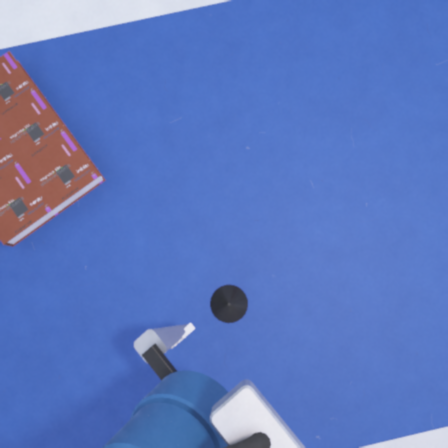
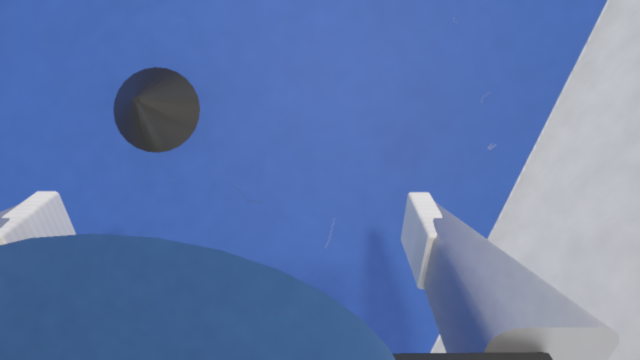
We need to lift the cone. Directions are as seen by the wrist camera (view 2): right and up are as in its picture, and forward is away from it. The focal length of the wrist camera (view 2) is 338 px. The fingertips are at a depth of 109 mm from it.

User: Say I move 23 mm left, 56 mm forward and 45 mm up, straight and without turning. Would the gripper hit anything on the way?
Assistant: Yes.
